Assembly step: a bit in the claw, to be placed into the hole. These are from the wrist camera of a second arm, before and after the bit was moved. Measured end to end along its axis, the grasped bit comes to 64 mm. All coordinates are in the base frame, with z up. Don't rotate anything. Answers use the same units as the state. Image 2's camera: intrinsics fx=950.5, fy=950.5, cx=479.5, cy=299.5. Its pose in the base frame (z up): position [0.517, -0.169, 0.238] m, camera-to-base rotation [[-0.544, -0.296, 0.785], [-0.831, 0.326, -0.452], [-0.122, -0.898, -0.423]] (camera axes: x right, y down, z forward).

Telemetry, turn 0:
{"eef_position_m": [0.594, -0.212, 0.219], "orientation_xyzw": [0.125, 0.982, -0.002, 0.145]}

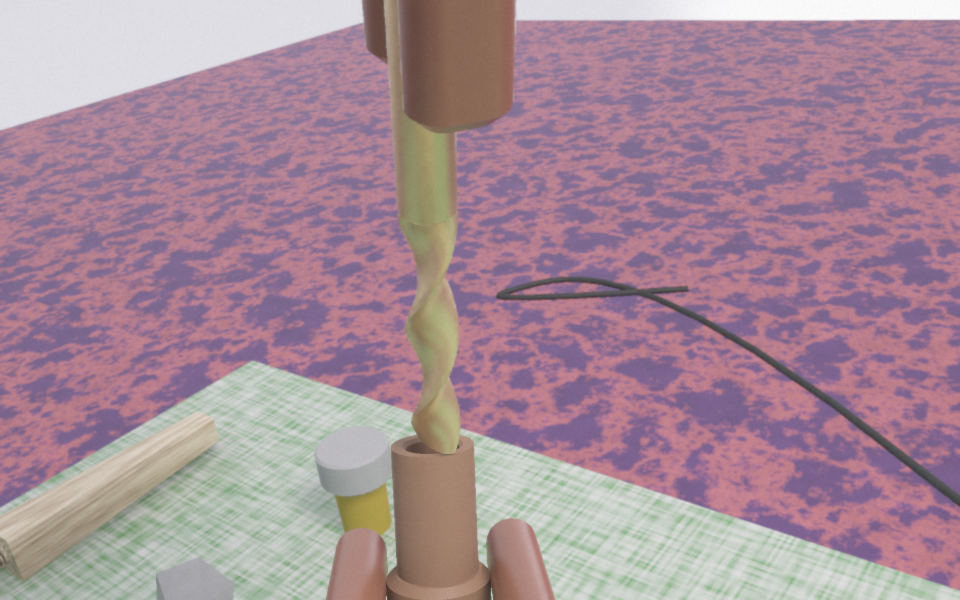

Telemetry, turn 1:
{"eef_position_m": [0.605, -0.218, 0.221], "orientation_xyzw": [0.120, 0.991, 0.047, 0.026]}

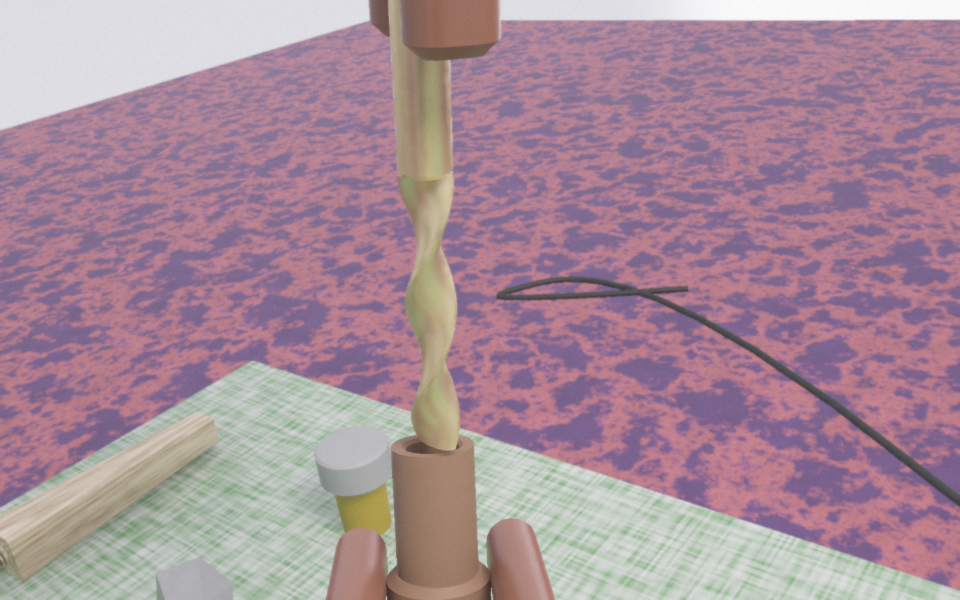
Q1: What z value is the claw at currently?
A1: 0.221
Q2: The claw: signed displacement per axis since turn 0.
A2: [0.011, -0.006, 0.002]
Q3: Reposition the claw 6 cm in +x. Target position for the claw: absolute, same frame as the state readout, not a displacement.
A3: [0.665, -0.218, 0.221]
